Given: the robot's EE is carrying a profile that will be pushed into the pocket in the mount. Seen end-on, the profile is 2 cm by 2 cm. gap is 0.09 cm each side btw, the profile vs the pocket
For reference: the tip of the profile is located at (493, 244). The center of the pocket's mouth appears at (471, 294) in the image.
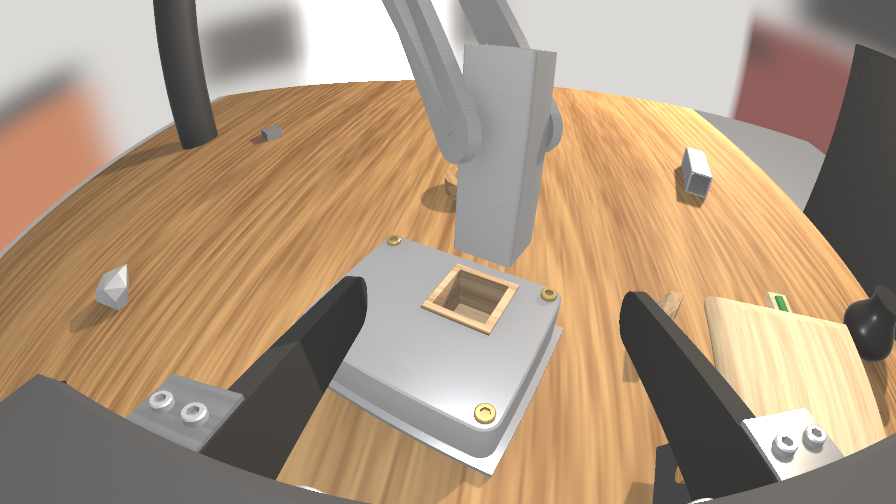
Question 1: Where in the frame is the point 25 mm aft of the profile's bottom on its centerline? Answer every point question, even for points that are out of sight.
(501, 172)

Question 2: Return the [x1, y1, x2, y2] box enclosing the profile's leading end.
[452, 224, 532, 268]

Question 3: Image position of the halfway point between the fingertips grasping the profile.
(510, 153)

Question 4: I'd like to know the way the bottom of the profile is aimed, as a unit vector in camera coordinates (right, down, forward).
[-0.04, 0.84, 0.54]

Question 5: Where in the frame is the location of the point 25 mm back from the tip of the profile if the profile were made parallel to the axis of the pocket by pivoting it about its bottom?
(498, 175)

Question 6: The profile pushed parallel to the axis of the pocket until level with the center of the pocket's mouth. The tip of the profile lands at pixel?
(489, 301)

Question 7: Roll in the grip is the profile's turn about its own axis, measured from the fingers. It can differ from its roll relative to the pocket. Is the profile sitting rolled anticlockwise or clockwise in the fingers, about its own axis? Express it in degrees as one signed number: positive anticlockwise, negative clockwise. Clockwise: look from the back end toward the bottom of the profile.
29

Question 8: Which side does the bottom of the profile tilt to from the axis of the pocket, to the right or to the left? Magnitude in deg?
left, 3°

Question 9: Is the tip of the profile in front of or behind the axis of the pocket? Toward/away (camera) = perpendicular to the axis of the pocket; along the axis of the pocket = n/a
in front

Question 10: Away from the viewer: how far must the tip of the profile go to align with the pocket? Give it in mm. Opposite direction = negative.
3

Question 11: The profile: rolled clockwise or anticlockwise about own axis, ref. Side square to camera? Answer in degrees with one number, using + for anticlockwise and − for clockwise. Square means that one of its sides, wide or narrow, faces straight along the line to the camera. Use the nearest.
-22

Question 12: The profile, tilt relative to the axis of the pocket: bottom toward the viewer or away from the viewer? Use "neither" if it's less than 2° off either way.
toward

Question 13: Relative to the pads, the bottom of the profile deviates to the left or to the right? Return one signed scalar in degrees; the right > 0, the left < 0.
0
